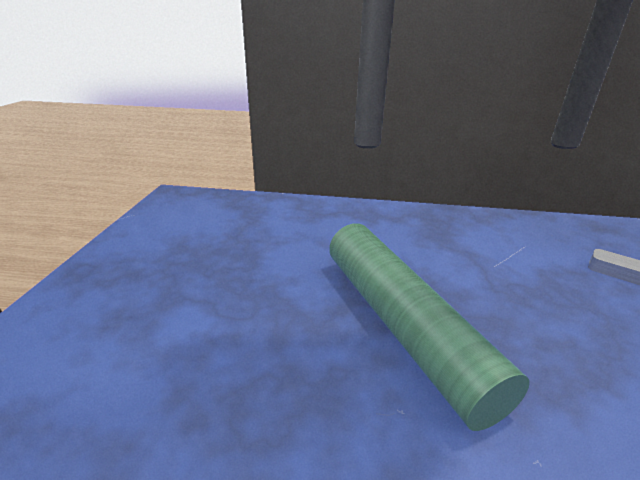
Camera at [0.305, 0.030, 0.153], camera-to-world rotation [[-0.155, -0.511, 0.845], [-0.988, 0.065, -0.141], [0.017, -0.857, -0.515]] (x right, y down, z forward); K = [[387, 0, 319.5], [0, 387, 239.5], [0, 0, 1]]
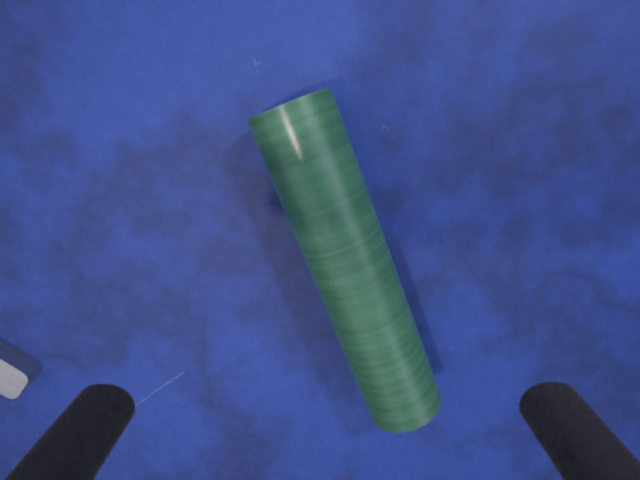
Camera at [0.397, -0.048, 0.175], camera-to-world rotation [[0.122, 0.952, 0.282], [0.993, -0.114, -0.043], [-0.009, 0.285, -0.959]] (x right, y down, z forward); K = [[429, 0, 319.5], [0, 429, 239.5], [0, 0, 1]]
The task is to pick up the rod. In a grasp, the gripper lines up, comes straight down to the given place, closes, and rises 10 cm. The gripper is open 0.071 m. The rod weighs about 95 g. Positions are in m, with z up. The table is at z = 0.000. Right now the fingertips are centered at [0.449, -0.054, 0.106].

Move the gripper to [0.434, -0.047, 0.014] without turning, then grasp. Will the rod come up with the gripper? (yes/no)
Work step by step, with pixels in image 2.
Open fingertips: [244, 211] and [429, 209]
Their height above the table: 0.014 m
Way in: clear.
The fingers overlap it by 0.018 m from their tips.
Width at the pads: 0.033 m
Once gripped, the pads press on it about 20° from head-on.
Weight: about 95 g
Center of mass: [353, 270], 0.025 m horizontally from the middle of where it's gripped
The pads can hold that.
Answer: yes

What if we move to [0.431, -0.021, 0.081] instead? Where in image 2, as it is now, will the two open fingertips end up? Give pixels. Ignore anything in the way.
[301, 252] and [612, 250]

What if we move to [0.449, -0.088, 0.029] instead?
[134, 273] and [329, 272]

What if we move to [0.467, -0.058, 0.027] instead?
[225, 307] and [414, 306]

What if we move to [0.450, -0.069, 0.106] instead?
[60, 417] and [431, 415]
